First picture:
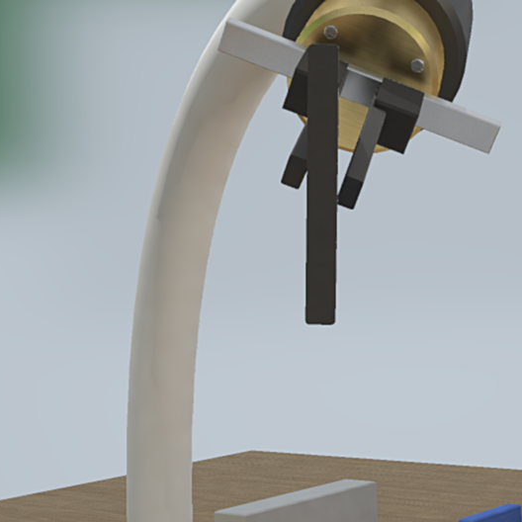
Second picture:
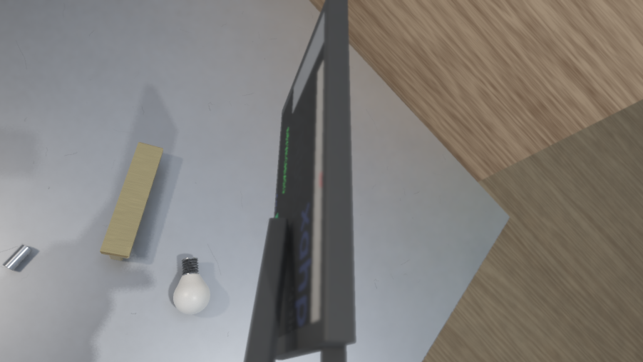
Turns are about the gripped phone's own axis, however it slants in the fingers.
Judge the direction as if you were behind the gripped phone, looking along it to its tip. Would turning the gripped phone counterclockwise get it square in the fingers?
yes

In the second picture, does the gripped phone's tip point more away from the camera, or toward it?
away

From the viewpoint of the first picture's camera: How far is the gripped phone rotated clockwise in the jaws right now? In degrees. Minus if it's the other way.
-20

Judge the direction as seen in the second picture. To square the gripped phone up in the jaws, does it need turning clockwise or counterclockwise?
counterclockwise
